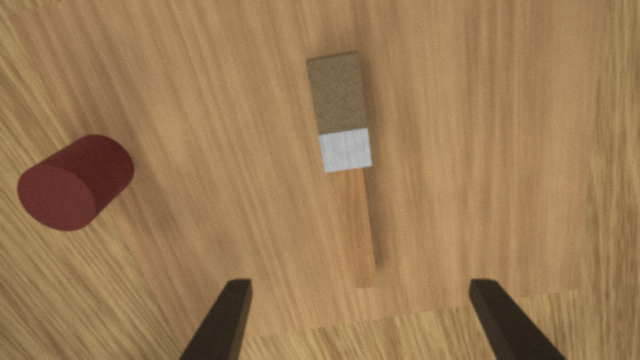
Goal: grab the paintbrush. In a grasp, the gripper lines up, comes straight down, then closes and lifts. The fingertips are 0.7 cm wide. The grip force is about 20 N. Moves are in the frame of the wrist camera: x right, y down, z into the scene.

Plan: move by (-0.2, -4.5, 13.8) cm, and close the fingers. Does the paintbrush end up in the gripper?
Yes

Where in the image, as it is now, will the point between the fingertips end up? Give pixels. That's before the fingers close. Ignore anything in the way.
(335, 162)

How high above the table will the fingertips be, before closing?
0.5 cm

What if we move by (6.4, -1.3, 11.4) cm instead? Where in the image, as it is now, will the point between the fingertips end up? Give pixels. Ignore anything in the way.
(446, 213)

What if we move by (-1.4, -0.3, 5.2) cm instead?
(317, 246)

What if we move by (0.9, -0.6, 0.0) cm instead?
(389, 268)

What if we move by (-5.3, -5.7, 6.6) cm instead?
(236, 130)
